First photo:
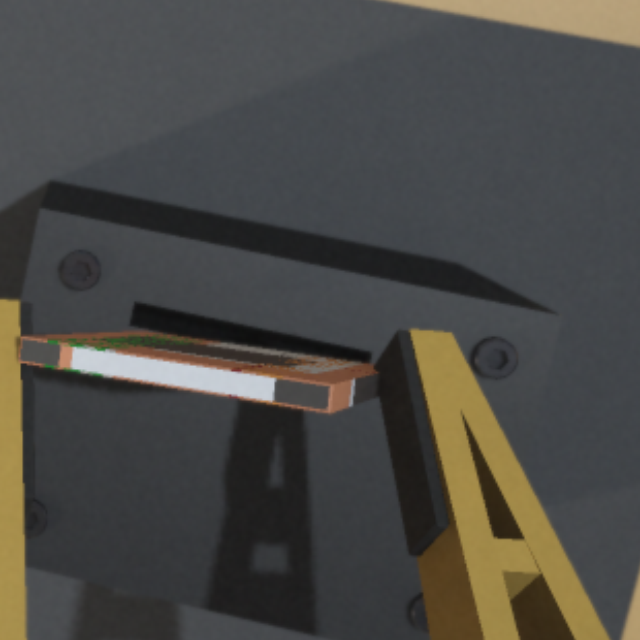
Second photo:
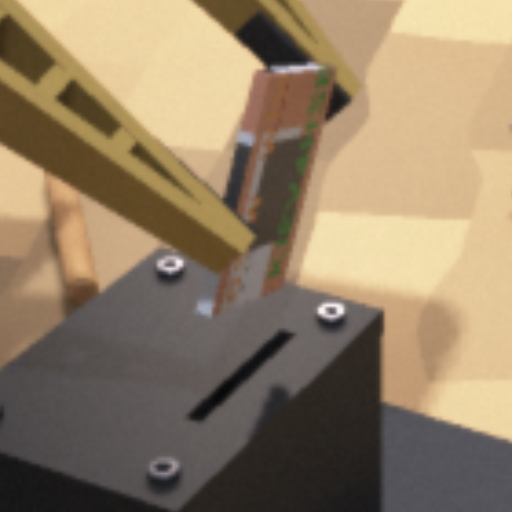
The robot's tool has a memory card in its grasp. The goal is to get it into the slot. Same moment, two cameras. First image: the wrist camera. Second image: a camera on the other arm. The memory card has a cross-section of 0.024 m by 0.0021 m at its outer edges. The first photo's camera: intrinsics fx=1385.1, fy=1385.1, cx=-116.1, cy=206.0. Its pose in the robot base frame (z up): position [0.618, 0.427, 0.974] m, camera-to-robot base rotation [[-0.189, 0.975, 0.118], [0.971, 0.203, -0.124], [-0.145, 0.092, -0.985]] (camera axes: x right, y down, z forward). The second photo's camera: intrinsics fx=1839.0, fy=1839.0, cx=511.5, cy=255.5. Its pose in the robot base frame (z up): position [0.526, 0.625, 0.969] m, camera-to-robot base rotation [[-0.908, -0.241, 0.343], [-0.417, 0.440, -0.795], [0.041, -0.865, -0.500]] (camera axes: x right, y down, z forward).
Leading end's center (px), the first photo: (264, 359)
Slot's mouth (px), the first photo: (249, 338)
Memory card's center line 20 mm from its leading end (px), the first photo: (208, 367)
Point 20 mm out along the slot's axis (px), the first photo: (275, 380)
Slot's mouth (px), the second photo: (242, 374)
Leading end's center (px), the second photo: (240, 300)
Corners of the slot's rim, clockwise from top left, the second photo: (183, 417), (280, 329), (296, 334), (200, 423)
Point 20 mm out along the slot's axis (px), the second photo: (237, 246)
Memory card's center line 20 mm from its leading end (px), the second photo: (276, 156)
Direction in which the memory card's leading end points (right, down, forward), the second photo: [-0.26, 0.94, 0.21]
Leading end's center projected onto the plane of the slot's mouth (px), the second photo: (243, 374)
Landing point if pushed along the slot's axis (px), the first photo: (249, 336)
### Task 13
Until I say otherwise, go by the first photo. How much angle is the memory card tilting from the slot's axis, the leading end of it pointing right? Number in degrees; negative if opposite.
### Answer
20
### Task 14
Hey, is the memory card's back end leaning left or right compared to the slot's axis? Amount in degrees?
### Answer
Left, 20 deg
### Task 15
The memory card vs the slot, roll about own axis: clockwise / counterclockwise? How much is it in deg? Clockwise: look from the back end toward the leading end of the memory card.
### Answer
Counterclockwise, 6 deg
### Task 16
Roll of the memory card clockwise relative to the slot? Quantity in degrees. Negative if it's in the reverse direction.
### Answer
-6
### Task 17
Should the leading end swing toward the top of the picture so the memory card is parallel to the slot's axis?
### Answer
Yes
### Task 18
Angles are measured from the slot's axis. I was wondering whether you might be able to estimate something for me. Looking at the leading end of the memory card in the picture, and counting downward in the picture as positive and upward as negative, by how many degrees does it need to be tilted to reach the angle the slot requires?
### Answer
-9°
